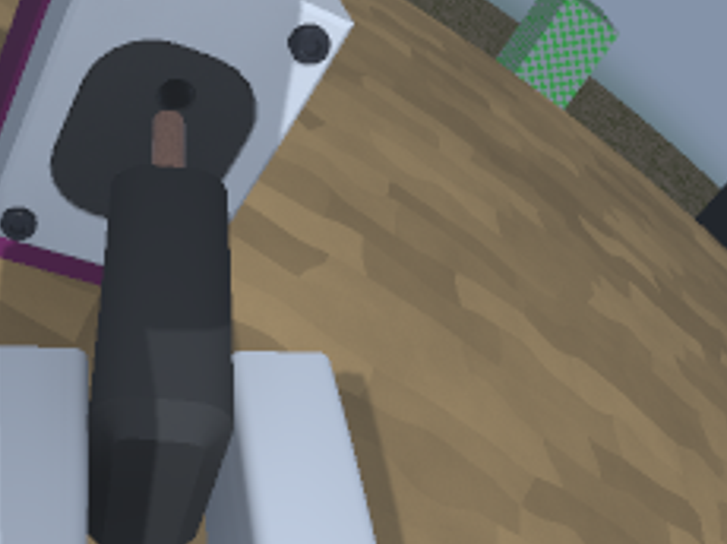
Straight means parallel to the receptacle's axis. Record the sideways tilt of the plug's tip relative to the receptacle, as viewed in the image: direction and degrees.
Right, 6°
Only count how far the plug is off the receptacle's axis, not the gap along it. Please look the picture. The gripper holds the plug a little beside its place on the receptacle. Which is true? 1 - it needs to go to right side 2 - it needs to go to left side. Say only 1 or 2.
2
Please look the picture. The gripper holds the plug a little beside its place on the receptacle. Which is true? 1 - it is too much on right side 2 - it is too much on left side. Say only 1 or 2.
1
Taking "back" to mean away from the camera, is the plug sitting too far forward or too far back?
too far forward
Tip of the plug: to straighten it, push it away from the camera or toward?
Away
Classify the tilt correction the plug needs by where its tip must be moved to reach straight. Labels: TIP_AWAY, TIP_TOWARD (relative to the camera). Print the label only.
TIP_AWAY
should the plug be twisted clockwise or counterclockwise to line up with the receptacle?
clockwise
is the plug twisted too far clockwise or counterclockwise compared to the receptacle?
counterclockwise
